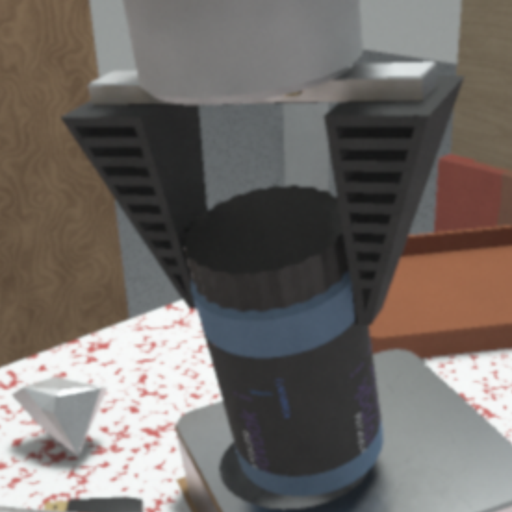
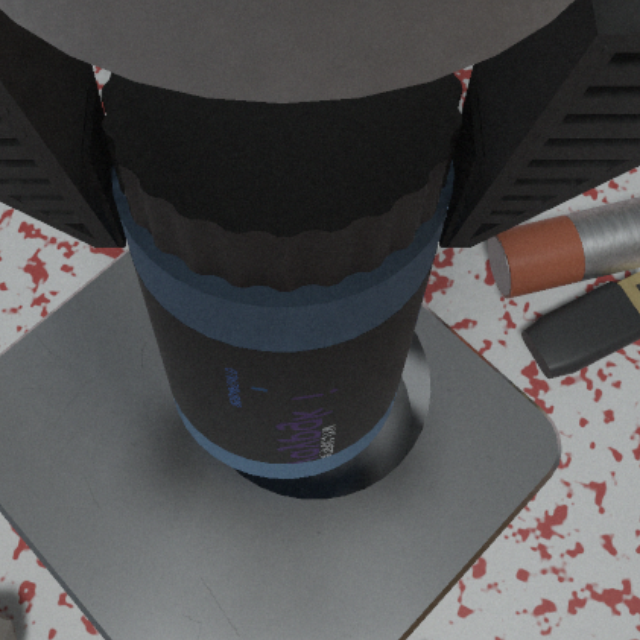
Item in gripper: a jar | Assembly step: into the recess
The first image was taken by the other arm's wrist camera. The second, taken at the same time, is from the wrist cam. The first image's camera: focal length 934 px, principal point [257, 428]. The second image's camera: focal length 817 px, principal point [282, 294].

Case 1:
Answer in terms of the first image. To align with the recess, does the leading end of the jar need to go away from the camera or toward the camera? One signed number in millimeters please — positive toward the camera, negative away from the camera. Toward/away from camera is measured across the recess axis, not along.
-2.7
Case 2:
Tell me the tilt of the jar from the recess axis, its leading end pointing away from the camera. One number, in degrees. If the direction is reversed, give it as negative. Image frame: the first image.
7
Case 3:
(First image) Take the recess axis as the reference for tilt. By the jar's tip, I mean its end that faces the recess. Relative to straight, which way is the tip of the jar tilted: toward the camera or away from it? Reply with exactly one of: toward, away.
away
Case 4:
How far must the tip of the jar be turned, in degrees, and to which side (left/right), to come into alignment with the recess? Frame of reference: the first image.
3 degrees, left
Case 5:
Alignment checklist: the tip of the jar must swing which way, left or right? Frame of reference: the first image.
left
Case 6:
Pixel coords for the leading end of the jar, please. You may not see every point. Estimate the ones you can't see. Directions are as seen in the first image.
[311, 447]
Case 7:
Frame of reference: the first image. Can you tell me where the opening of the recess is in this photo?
[295, 459]
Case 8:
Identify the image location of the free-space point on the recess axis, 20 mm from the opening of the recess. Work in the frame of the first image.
[288, 411]
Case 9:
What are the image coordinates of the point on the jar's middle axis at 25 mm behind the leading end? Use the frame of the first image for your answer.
[299, 390]
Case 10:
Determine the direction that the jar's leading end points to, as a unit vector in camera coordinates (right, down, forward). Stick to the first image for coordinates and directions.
[0.19, 0.73, 0.66]
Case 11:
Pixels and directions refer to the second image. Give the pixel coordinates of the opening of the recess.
[312, 380]
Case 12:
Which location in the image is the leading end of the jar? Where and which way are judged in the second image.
[284, 372]
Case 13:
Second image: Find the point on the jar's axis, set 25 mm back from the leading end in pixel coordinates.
[283, 316]
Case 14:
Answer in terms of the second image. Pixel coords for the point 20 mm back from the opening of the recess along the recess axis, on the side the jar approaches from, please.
[316, 351]
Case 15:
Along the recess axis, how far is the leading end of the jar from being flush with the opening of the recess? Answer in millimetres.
6.2 mm
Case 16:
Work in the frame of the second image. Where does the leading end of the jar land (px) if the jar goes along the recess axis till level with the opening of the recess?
[284, 380]
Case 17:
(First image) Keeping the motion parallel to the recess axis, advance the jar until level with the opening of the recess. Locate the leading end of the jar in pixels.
[313, 461]
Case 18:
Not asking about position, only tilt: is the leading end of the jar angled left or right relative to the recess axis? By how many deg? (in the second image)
1 degree right
